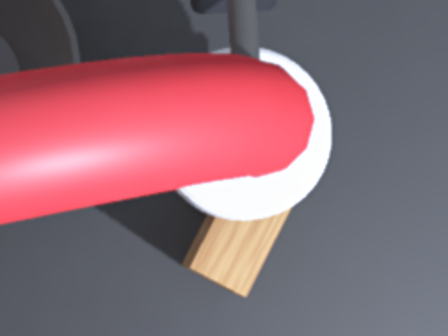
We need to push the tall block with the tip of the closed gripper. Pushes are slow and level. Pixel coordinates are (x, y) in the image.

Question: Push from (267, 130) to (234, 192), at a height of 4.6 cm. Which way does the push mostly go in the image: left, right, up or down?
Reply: down

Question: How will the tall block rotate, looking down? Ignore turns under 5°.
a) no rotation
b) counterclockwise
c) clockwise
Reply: b
